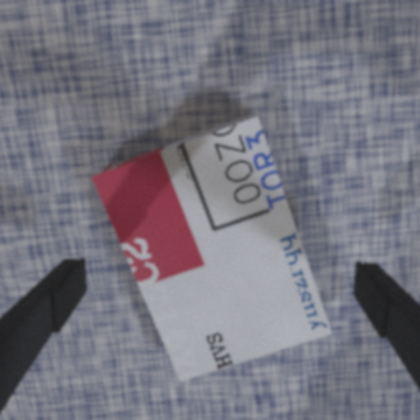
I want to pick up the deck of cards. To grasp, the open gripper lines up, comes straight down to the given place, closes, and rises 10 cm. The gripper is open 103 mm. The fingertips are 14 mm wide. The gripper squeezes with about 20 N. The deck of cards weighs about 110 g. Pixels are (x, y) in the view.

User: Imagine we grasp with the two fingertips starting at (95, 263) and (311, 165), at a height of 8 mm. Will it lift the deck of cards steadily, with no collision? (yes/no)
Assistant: yes
